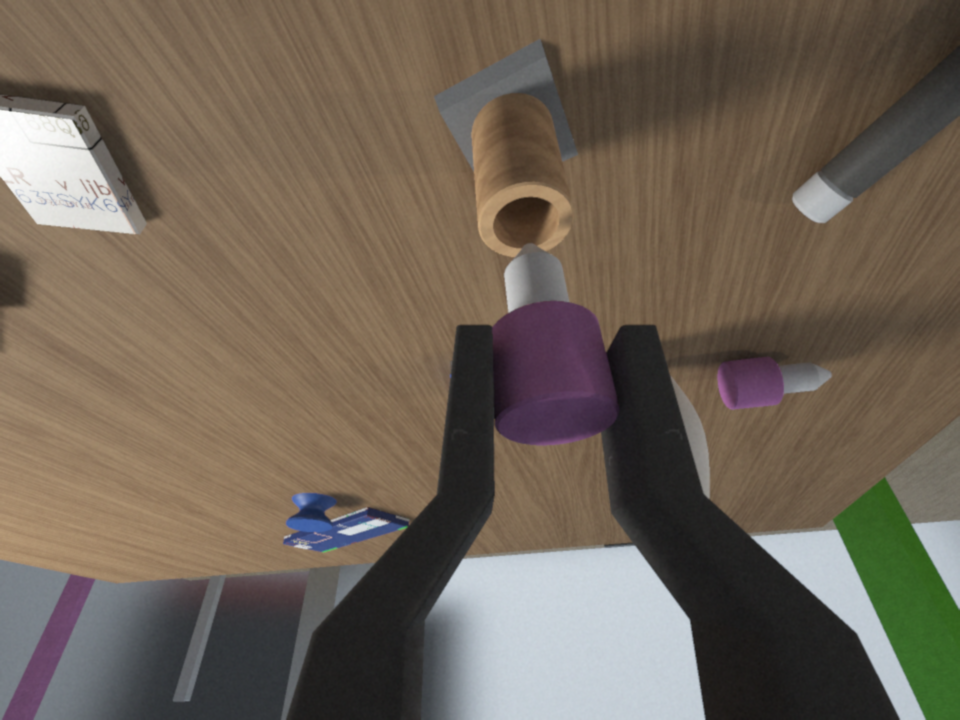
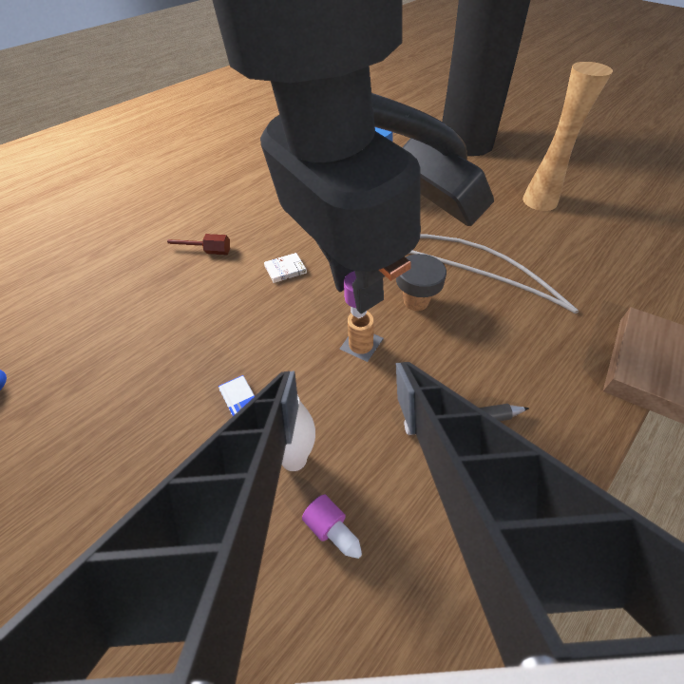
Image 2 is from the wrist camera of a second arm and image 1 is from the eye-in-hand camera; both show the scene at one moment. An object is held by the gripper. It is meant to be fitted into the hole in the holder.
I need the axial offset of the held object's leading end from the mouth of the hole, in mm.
4.9

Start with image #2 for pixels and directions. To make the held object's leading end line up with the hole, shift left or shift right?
right

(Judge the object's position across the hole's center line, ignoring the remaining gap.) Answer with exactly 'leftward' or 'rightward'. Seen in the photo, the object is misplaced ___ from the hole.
leftward

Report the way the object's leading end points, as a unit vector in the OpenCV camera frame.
[0.04, 0.58, 0.82]

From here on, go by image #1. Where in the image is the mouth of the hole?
(526, 224)

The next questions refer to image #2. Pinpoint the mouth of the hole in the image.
(360, 319)

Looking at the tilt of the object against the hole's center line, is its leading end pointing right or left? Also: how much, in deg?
0°

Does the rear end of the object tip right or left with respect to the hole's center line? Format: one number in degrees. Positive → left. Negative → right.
0

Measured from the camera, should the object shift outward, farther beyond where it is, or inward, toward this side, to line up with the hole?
Outward

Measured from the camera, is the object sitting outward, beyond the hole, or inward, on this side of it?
Inward

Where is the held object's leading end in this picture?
(358, 317)

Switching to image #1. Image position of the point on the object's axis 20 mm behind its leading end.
(542, 329)

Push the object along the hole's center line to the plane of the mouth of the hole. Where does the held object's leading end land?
(526, 231)

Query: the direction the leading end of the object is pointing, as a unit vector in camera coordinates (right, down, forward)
[-0.06, -0.85, 0.53]

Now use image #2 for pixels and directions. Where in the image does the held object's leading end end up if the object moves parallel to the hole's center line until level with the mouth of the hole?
(359, 321)

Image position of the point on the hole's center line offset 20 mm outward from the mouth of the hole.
(360, 302)

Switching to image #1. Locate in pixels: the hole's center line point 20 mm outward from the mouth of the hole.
(537, 301)

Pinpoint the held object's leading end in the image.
(529, 248)

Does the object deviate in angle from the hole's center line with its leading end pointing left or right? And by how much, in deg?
0°
